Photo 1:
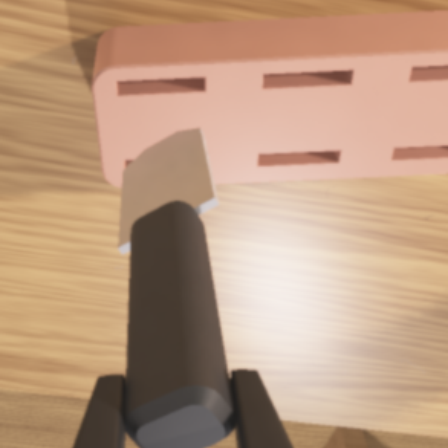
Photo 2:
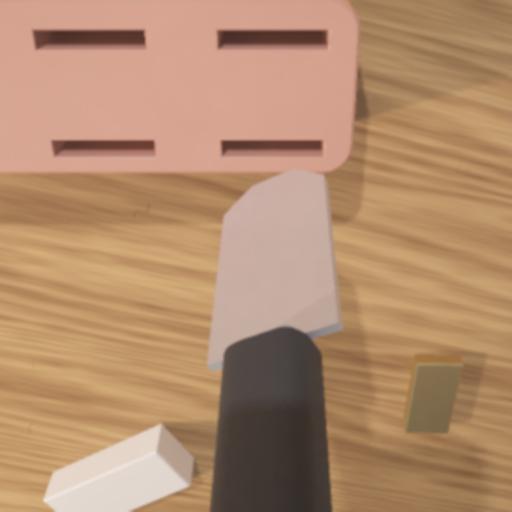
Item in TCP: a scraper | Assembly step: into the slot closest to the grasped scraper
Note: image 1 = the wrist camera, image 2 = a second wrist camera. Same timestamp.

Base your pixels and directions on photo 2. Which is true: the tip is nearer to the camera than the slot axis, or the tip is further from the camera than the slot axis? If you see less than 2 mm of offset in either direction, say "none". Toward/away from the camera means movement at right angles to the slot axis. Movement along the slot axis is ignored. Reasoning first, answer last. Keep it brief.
Photo 2: tip at [274, 178], slot at [272, 149]
Photo 1: tip at [162, 141], slot at [160, 86]
Let g be the gap along the axis, d the offset away from photo 2's camera, and s the offset to the right in photo 2
s ≈ 0.4 mm
In photo 2 it looks 7.5 mm out along the axis: 0.42 g + 0.91 d = 7.5
In photo 1 it looks 16.8 mm out along the axis: 0.47 g - 0.88 d + 0.03 s = 16.8
Solving: g = 27.4 mm, d = -4.4 mm
Answer: nearer
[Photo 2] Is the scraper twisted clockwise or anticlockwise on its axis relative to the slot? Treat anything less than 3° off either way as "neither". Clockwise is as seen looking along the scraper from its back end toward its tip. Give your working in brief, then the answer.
Across its tip, its midline runs from [254, 187] to [295, 170]
Matched to the slot, that would run from [251, 178] to [297, 178]
So it's rolled about 28° anticlockwise
Answer: anticlockwise
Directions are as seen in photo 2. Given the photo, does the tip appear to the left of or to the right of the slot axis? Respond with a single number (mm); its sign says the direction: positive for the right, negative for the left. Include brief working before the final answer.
Tip at [274, 178], slot at [272, 149]
Gap along the axis ≈ 27.4 mm
Pushed straight in, it lands at [273, 135]
Its miss has a component of 1.3 px to the right
Scale that way ≈ 3.39 px/mm
Offset = 1.3 / 3.39 = 0.4 mm
Answer: +0.4
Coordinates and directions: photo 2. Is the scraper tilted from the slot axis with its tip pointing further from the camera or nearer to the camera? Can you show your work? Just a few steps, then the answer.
If it were straight, the scraper would be seen about 28° from end-on
It's seen about 37° from end-on
Its back end leans 37 - 28 = 9° further from the camera, so its tip points nearer to the camera
Answer: nearer
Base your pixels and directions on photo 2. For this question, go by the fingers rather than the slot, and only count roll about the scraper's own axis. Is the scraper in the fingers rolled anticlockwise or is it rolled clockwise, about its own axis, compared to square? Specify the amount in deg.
anticlockwise, 28°
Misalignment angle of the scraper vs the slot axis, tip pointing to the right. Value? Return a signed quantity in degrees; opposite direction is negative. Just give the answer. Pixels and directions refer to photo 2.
+1
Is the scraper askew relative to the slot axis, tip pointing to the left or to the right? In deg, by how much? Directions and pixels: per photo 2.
right, 1°
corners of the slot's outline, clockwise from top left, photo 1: [115, 81], [205, 77], [205, 91], [117, 95]
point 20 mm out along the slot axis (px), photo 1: [162, 116]
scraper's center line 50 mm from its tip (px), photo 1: [167, 223]
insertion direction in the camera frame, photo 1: [-0.01, -0.62, 0.78]
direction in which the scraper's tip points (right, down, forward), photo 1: [-0.02, -0.49, 0.87]
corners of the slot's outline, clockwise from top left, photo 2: [221, 140], [324, 140], [323, 157], [221, 157]
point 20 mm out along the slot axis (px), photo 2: [273, 180]
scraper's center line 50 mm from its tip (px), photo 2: [272, 341]
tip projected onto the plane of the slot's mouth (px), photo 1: [160, 98]
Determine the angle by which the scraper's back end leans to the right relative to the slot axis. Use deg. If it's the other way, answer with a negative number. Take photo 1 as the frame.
+1
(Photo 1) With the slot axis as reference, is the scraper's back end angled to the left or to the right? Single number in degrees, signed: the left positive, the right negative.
-1
